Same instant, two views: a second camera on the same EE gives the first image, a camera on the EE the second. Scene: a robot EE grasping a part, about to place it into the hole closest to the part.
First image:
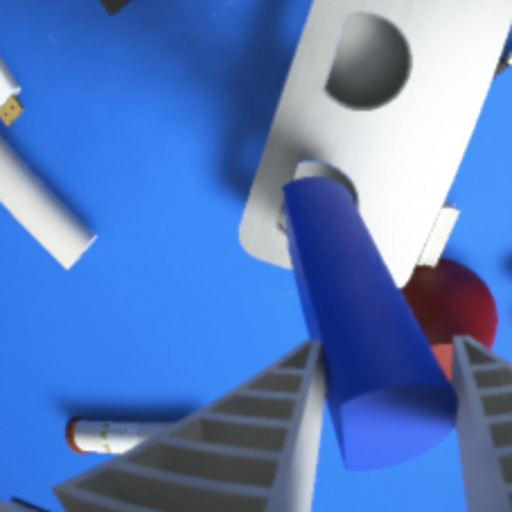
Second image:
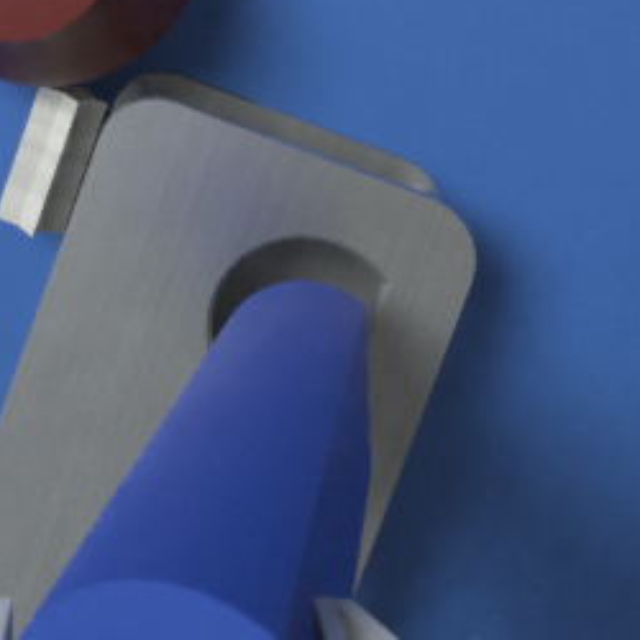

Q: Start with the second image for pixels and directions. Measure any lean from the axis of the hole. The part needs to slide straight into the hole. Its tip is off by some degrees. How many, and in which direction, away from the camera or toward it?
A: 8.6 degrees, away from the camera.
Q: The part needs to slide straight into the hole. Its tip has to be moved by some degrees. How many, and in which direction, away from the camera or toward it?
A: 8.6 degrees, toward the camera.
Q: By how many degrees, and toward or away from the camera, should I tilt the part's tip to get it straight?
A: 8.6 degrees, toward the camera.
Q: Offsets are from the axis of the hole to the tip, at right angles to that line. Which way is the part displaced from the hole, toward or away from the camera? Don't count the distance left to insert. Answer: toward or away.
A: away
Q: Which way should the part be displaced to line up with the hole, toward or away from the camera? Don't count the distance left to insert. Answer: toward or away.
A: toward
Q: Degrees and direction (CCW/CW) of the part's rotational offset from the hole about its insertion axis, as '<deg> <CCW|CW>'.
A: 21.3 CCW
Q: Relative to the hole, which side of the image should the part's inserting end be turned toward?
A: Left
